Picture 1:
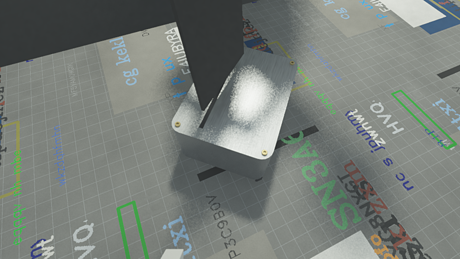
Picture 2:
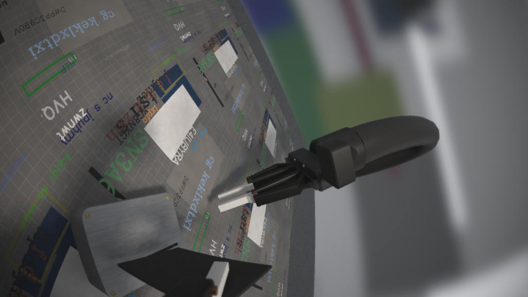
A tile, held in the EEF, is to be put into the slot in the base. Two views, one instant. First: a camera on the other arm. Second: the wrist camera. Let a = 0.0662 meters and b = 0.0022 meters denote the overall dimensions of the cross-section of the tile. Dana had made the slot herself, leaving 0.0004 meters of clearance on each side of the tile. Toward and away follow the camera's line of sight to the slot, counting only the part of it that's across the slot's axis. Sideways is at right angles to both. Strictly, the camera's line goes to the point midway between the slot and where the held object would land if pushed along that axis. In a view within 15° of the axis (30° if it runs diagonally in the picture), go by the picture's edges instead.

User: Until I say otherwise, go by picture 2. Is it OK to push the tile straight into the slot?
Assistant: No. Tilt the tile's back end 7.4° up in the image, pivoting on its leading end. Turn it 6.7° counterclockwise, as seen from its back end. Move the tile 0.0014 m up in the image and 0.0082 m away from the camera. Then guide it straight in.
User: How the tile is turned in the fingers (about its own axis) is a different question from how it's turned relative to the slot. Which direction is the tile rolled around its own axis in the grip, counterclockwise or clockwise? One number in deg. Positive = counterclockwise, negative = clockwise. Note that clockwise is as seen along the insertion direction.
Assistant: -6.3
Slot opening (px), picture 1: (217, 92)
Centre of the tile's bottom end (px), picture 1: (224, 79)
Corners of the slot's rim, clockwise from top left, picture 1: (230, 62), (233, 63), (202, 128), (198, 127)
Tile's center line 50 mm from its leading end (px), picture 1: (215, 15)
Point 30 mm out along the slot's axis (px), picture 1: (216, 64)
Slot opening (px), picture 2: (152, 255)
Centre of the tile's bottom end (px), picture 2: (150, 256)
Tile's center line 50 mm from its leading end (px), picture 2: (191, 271)
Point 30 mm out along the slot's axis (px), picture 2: (174, 258)
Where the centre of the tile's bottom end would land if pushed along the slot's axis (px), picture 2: (145, 255)
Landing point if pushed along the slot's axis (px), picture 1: (224, 86)
